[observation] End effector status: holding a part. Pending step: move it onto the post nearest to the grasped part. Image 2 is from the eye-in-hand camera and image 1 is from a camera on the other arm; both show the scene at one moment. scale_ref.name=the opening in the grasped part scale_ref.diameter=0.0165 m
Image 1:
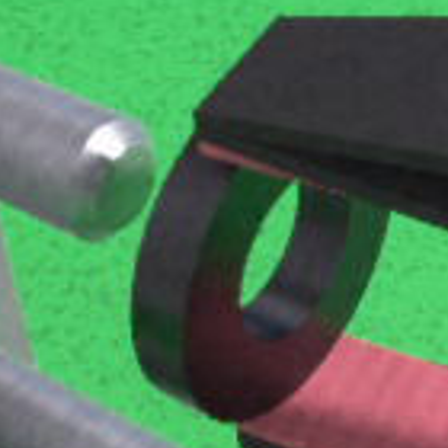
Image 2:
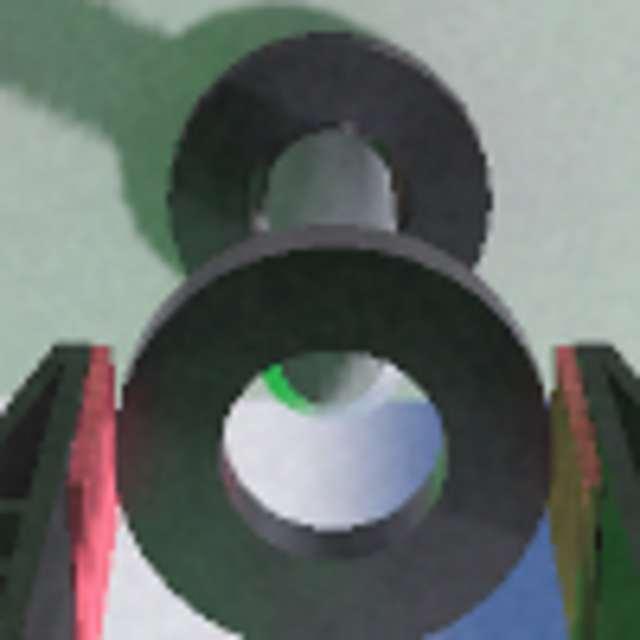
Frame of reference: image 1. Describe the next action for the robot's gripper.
It's lined up and straight, so push it straight on.
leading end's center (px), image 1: [244, 233]
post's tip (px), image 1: [126, 188]
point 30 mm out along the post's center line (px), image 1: [398, 307]
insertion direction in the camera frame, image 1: [-0.78, -0.31, 0.54]
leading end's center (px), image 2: [333, 427]
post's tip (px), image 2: [331, 357]
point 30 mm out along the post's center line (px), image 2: [334, 509]
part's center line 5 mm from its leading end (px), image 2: [333, 453]
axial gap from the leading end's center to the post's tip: 13.2 mm
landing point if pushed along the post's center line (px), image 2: [332, 366]
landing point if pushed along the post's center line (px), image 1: [131, 183]
